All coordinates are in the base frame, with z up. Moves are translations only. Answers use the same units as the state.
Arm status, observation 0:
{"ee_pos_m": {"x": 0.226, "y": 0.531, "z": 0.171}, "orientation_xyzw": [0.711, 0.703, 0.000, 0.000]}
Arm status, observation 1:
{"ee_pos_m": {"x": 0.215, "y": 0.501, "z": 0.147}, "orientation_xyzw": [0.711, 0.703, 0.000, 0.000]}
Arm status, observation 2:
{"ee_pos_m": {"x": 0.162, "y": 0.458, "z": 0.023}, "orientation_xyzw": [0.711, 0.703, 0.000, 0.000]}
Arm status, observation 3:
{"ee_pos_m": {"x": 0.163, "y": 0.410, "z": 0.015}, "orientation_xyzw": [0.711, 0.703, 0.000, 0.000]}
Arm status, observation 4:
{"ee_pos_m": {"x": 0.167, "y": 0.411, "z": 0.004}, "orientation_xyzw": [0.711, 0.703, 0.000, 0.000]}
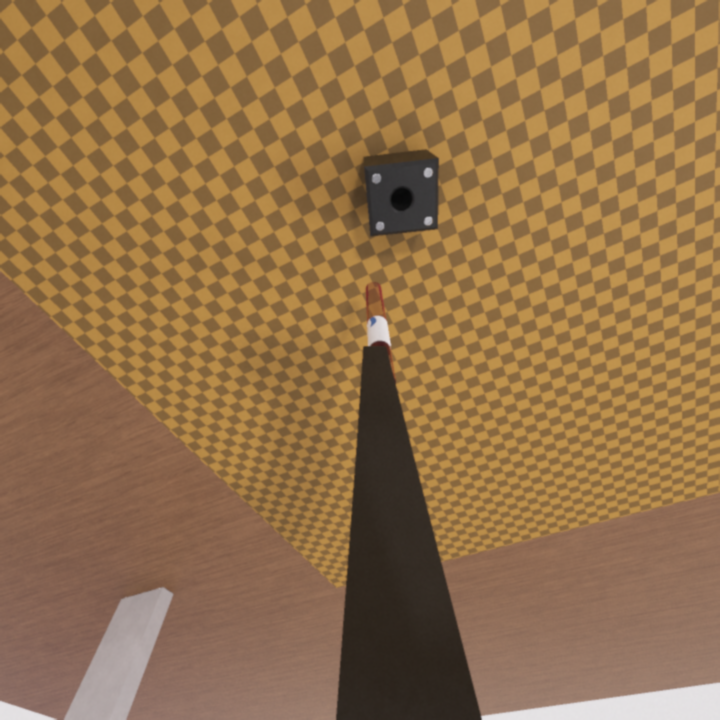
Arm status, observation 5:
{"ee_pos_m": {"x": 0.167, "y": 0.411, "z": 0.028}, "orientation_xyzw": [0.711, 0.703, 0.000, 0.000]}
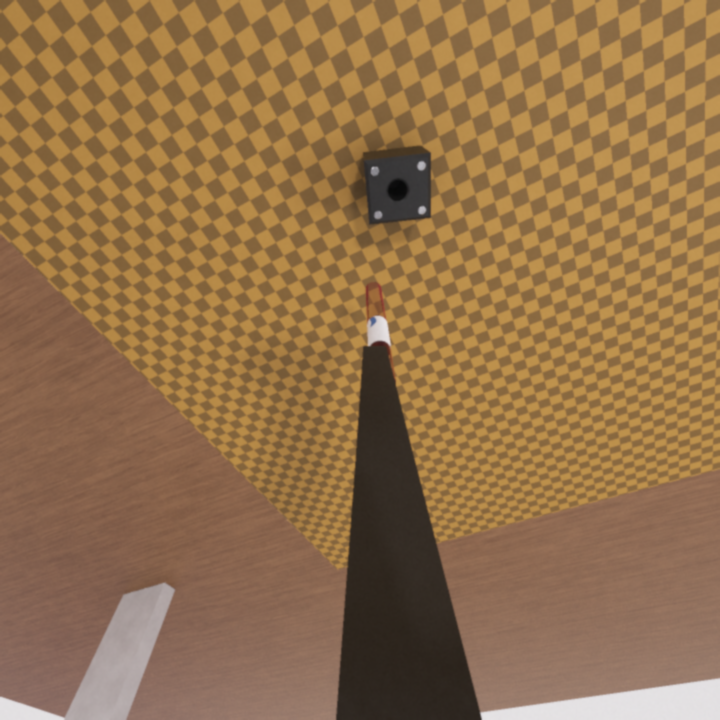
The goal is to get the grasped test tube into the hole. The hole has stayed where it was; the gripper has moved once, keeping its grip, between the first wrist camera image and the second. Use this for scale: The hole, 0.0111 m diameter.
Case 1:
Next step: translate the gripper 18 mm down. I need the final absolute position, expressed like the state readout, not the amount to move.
{"x": 0.167, "y": 0.411, "z": 0.010}

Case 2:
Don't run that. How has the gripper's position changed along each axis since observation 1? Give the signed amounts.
{"x": -0.048, "y": -0.090, "z": -0.119}

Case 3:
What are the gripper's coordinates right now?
{"x": 0.167, "y": 0.411, "z": 0.028}
